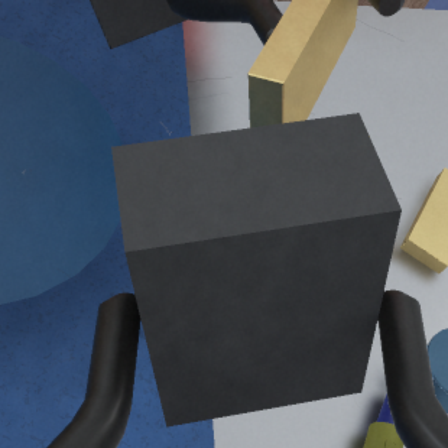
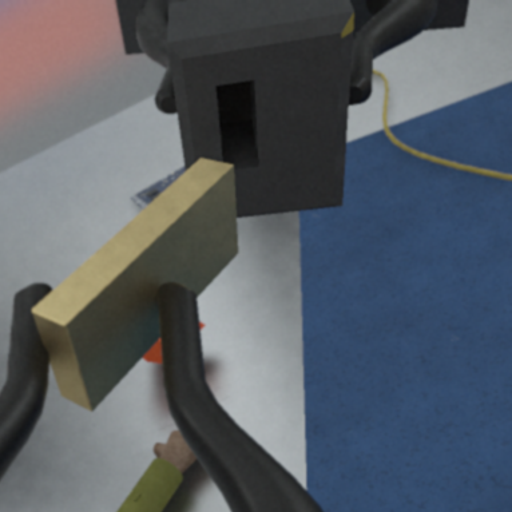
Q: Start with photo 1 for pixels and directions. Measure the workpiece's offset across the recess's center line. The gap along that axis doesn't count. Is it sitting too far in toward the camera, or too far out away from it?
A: Too far out away from it
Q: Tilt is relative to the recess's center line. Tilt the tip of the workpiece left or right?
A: Right
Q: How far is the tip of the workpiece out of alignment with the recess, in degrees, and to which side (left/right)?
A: 33 degrees, left
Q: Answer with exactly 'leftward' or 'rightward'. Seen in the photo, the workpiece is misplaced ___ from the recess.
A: rightward
